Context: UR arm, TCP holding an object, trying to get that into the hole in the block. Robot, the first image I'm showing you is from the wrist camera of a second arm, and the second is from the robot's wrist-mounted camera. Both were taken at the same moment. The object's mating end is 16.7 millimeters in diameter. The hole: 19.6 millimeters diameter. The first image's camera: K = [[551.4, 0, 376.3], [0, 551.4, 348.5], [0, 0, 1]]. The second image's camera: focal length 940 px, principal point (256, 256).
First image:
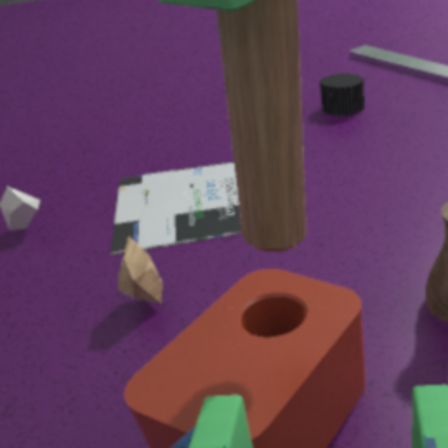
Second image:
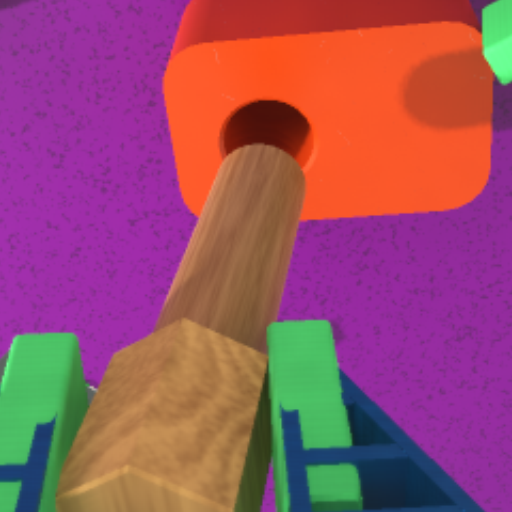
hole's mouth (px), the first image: (272, 313)
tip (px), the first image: (275, 240)
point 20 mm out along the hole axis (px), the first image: (261, 258)
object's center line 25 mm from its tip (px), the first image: (268, 145)
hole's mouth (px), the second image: (268, 143)
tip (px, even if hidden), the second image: (263, 180)
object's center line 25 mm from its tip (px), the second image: (240, 251)
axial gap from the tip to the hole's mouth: 28 mm
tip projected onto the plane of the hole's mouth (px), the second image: (267, 117)
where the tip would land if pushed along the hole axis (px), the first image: (289, 320)

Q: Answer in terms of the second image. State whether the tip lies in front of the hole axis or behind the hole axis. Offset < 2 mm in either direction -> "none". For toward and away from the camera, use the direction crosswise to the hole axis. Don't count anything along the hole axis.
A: in front

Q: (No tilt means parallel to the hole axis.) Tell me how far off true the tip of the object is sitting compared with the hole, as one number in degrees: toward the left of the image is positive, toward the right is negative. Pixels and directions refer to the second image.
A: -6.7°

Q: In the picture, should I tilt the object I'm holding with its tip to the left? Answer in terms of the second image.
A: Yes

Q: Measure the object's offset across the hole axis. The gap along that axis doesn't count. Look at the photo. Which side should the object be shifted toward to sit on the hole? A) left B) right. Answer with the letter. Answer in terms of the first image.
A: A

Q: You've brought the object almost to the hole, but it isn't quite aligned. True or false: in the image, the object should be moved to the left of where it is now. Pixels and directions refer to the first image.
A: True

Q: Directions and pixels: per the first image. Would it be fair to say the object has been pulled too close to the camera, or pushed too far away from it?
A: pulled

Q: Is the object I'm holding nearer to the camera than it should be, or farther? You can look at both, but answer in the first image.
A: It's nearer than it should be.
